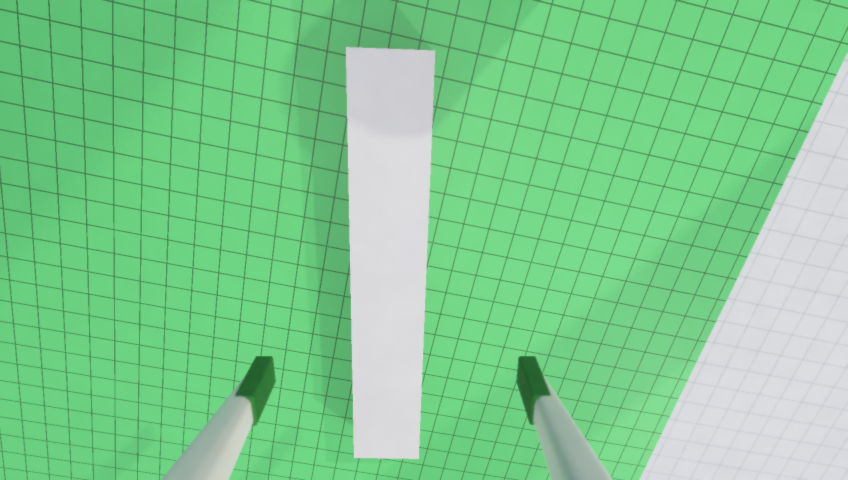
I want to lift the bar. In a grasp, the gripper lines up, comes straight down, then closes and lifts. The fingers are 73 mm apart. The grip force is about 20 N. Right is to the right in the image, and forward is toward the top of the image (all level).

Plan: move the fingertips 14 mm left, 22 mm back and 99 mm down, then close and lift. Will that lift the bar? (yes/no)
yes
